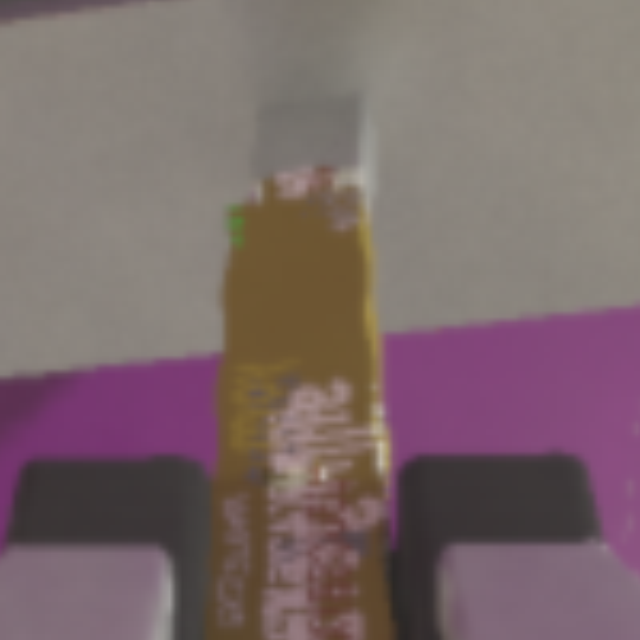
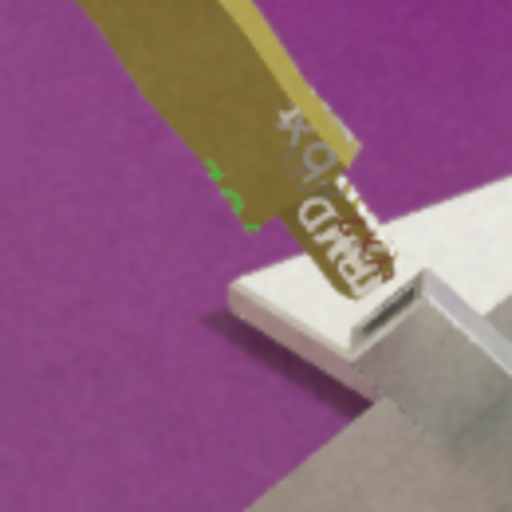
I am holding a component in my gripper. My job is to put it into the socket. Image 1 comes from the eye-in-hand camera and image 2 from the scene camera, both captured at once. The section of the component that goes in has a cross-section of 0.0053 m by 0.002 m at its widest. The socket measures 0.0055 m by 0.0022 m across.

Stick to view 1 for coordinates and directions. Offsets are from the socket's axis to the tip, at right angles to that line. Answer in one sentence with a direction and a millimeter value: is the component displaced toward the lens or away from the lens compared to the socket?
It is displaced 2.9 mm toward the lens.

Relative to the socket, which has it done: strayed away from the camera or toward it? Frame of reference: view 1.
toward

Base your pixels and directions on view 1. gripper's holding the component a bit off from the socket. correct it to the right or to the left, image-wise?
to the right

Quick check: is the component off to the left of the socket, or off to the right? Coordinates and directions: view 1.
It's off to the left.

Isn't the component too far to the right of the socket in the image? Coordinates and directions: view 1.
No

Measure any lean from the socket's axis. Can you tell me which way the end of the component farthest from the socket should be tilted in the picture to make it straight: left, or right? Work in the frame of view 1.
Left

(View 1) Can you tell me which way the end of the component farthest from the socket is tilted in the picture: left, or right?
Right

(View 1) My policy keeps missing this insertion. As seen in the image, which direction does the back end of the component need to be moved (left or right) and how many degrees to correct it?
Left, 3 degrees

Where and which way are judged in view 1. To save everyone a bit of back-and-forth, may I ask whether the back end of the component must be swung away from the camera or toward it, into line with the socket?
Away

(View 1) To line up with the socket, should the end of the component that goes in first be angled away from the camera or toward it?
toward

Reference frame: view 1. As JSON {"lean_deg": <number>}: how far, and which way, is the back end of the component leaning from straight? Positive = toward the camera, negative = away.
{"lean_deg": 13}
